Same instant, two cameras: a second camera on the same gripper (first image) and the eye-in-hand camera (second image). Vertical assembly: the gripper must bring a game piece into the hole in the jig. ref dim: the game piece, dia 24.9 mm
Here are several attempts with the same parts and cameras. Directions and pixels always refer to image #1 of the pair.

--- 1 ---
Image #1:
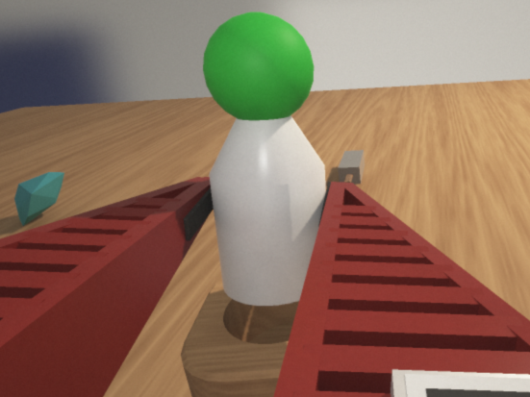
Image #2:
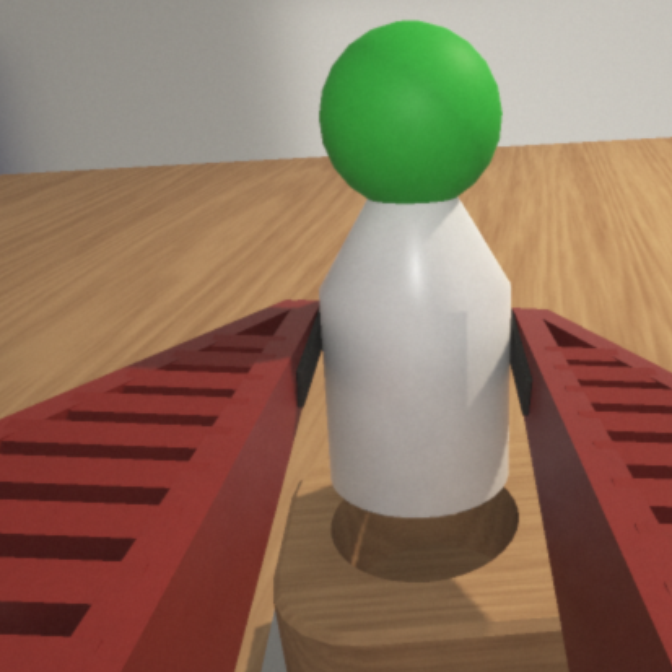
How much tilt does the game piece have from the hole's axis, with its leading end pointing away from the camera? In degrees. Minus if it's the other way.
-3.8

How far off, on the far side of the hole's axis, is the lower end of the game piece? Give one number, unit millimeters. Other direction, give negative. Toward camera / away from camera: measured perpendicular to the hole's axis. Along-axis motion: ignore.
3

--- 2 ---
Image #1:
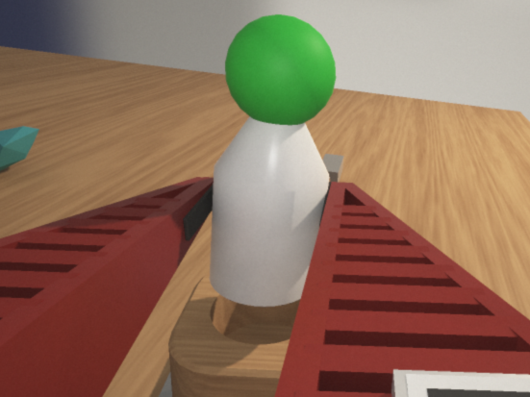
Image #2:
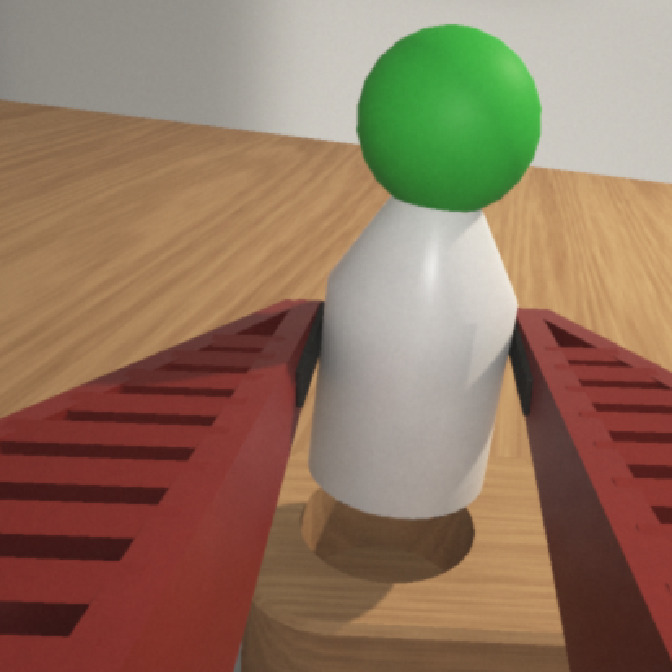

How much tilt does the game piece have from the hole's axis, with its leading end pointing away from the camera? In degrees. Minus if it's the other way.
-2.6

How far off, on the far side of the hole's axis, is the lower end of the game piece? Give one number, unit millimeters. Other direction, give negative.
-3

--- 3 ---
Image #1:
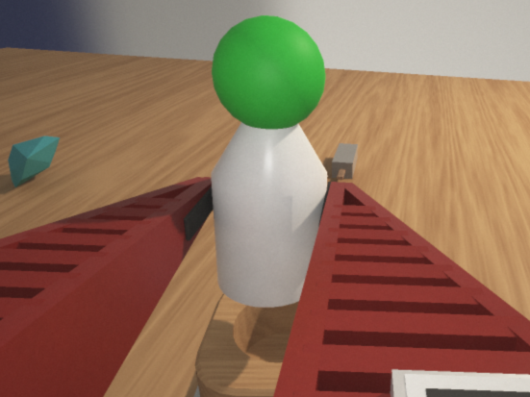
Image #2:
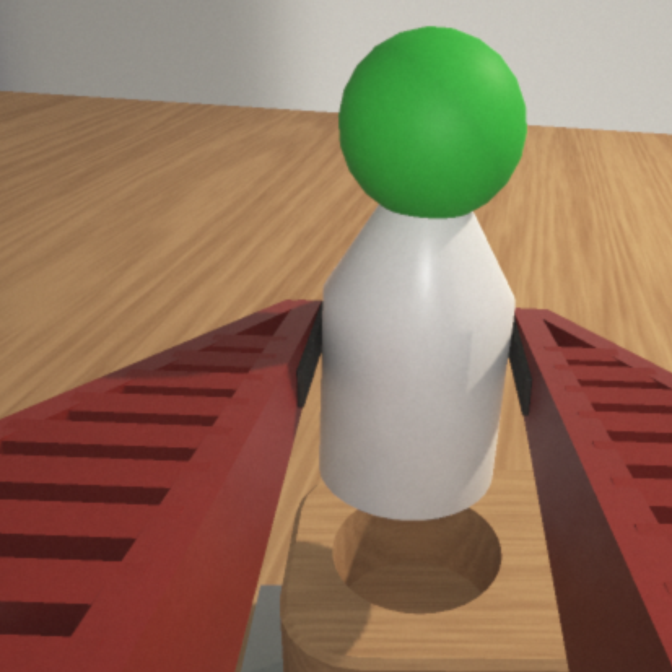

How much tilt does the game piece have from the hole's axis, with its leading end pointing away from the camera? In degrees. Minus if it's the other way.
-1.7

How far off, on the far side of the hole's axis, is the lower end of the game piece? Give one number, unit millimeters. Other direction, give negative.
-2

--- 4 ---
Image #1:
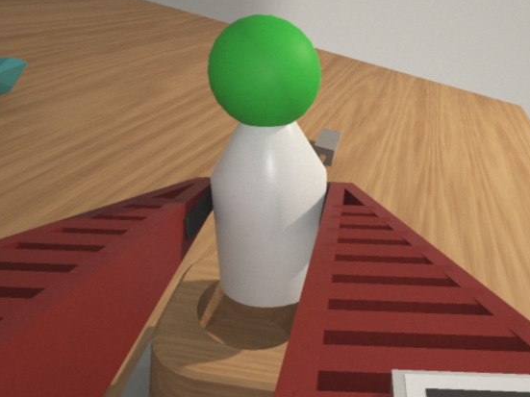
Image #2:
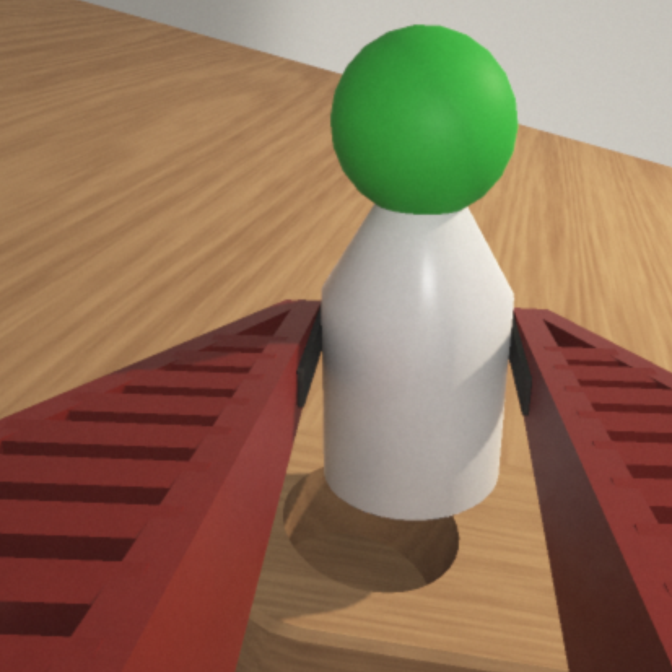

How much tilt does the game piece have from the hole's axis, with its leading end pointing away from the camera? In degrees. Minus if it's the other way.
-5.8

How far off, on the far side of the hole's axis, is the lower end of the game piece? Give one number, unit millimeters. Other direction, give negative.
1
